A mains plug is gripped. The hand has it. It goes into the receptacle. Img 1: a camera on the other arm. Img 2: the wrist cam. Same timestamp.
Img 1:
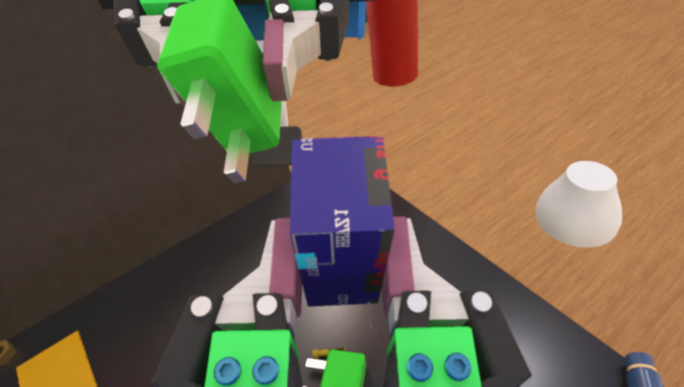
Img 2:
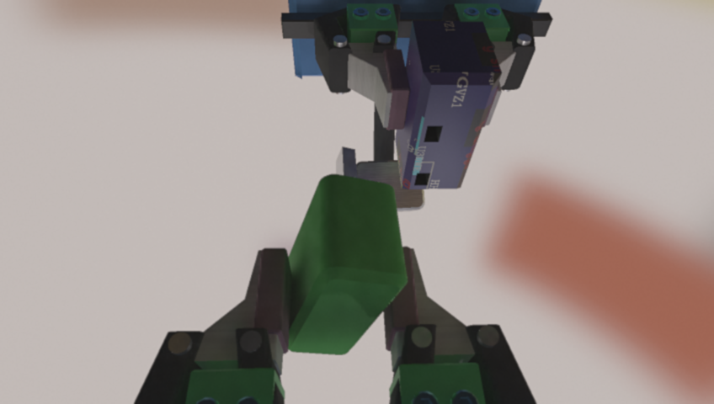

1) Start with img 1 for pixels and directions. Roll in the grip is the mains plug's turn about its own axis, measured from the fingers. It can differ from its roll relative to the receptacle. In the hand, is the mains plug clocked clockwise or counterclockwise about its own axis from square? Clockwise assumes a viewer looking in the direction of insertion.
Clockwise

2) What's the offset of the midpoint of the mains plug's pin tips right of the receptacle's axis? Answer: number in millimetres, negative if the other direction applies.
-30

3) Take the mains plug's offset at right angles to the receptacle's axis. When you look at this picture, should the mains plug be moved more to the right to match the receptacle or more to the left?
right

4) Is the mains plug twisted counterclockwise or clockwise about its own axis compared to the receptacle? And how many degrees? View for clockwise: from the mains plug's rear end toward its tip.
17° clockwise

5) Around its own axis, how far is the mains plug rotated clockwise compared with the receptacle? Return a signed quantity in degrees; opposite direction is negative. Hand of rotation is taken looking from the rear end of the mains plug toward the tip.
17

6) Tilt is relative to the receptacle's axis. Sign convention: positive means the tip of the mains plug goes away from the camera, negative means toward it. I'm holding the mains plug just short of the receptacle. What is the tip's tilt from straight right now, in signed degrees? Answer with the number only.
-3

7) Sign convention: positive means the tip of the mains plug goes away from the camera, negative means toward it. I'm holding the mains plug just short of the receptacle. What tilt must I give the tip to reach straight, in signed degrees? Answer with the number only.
3

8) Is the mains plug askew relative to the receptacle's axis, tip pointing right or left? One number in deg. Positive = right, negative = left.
-1
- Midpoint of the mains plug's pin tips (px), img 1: (215, 156)
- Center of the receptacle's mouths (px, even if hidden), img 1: (321, 175)
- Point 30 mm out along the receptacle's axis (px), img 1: (319, 97)
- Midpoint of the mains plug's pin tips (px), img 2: (334, 178)
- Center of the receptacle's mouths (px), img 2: (427, 158)
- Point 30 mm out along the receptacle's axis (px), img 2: (441, 236)
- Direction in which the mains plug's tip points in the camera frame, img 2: [-0.06, -0.77, 0.64]
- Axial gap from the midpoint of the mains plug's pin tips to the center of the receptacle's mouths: 8 mm
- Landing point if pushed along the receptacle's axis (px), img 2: (334, 158)
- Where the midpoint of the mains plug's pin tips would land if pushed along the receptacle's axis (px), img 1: (212, 179)
